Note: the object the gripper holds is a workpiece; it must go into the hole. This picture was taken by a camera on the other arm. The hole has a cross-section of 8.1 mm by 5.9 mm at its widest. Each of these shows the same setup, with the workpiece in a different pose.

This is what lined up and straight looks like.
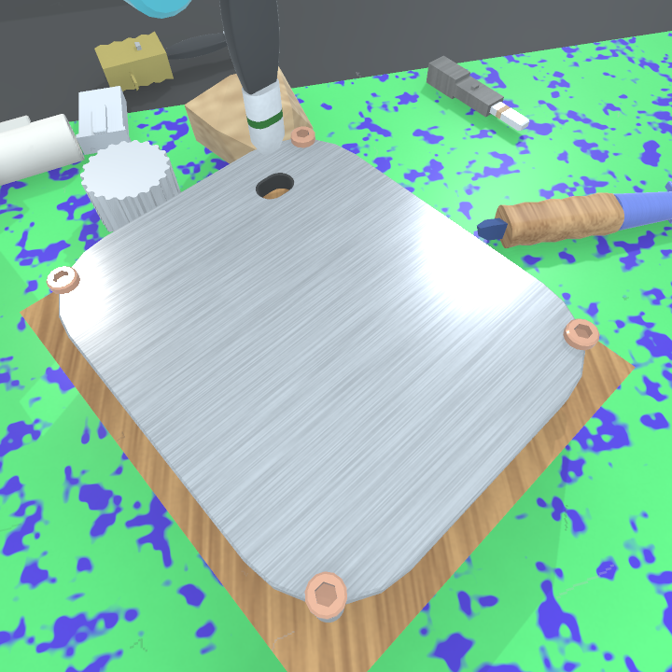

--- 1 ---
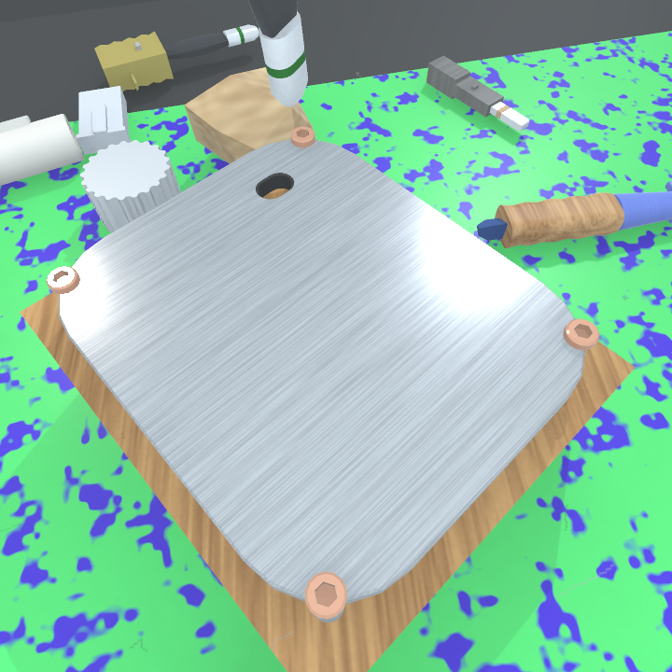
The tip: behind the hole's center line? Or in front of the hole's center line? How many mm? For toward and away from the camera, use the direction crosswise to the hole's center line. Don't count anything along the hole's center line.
in front, 6.4 mm
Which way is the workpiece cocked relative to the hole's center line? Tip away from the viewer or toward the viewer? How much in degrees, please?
away, 8°
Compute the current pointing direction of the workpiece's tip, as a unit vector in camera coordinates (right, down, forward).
[0.05, 0.40, 0.92]

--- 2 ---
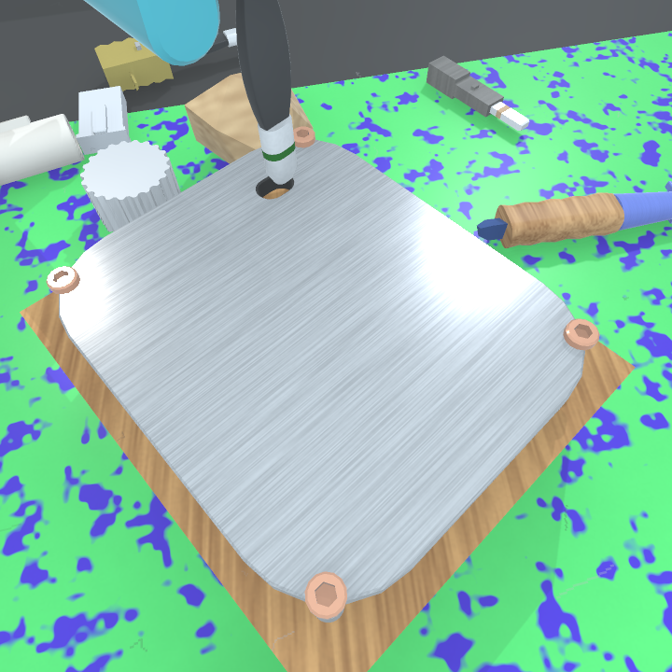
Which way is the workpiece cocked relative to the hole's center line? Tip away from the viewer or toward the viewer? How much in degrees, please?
toward, 2°
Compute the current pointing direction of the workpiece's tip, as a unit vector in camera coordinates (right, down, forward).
[0.04, 0.56, 0.83]
